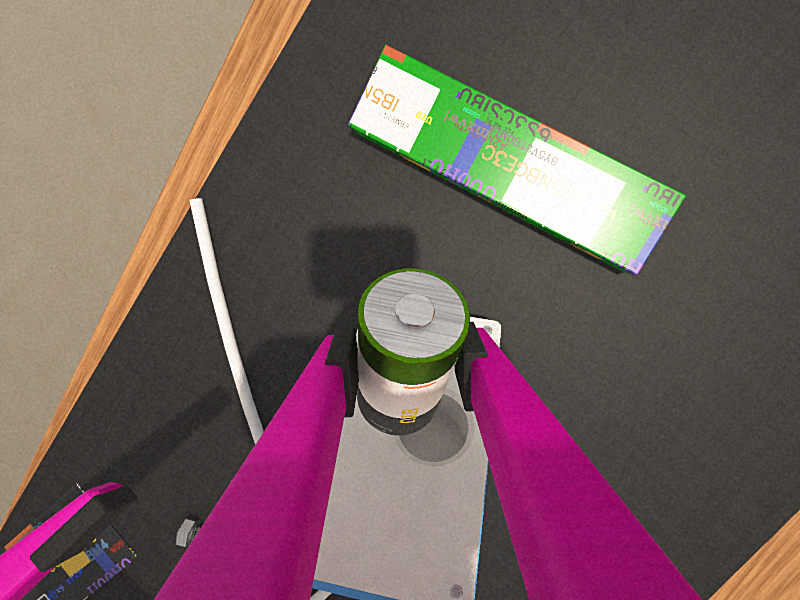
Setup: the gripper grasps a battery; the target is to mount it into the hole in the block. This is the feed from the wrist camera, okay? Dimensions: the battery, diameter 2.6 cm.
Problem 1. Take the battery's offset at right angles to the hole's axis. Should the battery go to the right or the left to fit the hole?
It should go to the right.

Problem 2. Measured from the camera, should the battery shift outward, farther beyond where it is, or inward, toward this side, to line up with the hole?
Outward

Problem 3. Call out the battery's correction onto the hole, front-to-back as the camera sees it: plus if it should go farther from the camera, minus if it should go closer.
+1 mm

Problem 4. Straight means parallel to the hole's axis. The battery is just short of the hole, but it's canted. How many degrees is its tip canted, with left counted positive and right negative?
+7°
